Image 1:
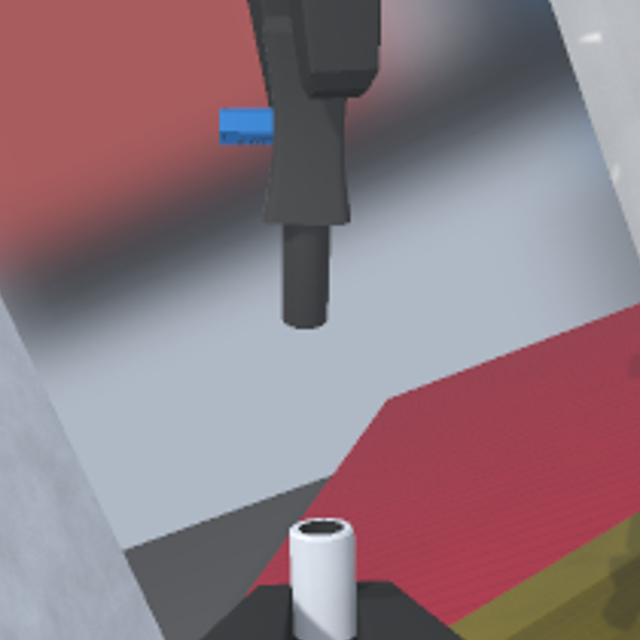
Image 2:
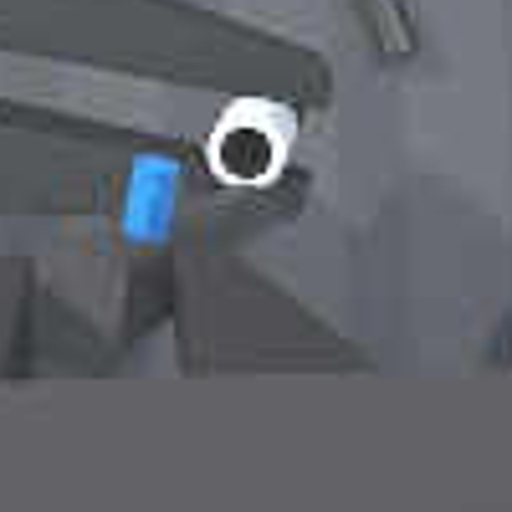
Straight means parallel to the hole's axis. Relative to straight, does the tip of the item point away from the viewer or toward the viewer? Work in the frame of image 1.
away

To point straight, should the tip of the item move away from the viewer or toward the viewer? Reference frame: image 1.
toward

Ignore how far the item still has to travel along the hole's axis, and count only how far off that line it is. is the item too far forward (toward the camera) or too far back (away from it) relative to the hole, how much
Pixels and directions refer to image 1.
too far back, 3 mm

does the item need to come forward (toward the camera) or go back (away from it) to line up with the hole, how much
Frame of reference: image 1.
forward, 3 mm

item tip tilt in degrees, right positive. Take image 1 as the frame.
-3.4

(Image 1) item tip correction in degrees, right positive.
3.4

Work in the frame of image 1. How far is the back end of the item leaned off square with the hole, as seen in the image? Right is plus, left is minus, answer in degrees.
3.4°

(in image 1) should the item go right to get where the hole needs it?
yes

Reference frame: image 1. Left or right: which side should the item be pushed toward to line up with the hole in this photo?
right
